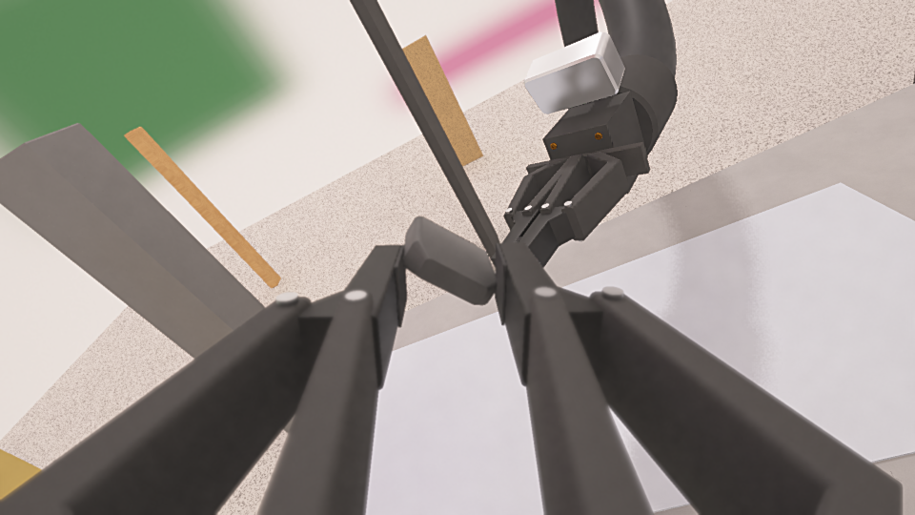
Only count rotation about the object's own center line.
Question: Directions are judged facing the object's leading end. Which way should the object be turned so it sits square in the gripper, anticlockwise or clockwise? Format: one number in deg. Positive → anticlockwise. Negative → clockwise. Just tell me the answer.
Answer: -31
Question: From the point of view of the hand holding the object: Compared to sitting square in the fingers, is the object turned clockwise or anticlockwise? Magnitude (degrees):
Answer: 31° clockwise
